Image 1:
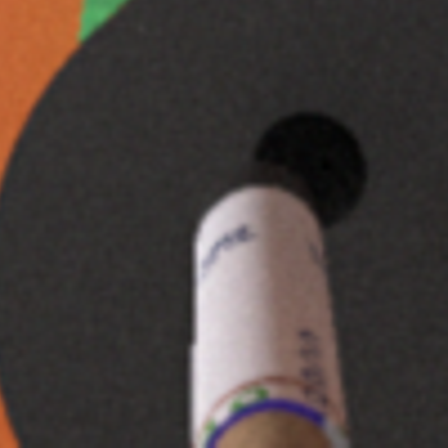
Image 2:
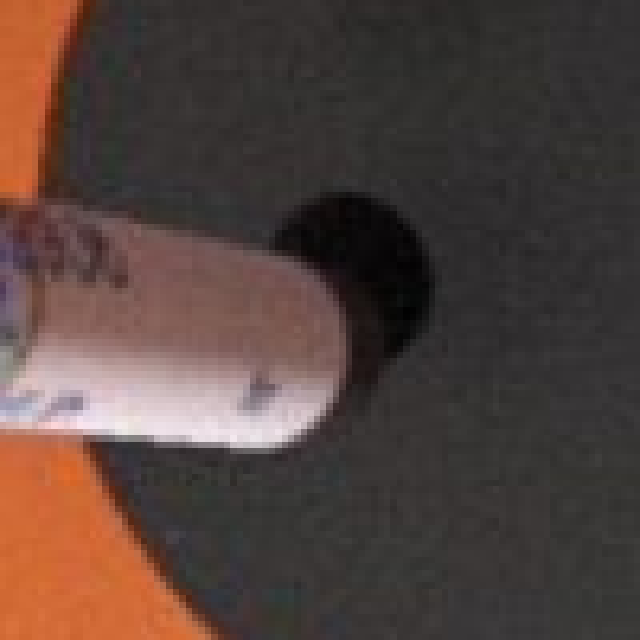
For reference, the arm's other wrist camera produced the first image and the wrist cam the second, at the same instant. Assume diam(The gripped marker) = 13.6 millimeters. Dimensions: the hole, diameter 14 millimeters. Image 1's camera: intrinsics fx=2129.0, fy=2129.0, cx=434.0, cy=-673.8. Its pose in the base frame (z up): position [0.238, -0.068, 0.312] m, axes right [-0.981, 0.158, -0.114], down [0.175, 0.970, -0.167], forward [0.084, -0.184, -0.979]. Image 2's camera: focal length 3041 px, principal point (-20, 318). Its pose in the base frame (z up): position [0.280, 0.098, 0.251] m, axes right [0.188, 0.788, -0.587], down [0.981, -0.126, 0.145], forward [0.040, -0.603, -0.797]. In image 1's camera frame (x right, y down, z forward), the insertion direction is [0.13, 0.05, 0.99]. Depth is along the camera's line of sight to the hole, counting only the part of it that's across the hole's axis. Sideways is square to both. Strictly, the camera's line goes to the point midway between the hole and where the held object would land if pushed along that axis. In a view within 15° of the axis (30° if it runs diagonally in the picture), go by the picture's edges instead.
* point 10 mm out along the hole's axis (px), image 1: (292, 200)
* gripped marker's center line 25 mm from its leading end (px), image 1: (263, 313)
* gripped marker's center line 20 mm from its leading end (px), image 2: (188, 338)
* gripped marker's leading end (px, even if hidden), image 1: (257, 220)
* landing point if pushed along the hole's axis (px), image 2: (367, 327)
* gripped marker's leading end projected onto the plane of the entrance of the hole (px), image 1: (280, 181)
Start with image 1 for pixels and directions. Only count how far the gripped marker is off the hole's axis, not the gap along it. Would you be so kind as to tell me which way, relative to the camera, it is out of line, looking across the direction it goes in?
Away from the camera
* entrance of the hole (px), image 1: (309, 170)
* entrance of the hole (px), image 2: (348, 281)
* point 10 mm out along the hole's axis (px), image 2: (296, 302)
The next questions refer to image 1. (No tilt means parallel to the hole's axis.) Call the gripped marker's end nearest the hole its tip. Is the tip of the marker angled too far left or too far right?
Too far left
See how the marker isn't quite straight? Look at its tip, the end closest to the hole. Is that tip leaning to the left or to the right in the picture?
Left
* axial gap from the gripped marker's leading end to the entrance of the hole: 12.6 mm
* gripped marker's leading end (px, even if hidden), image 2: (302, 356)
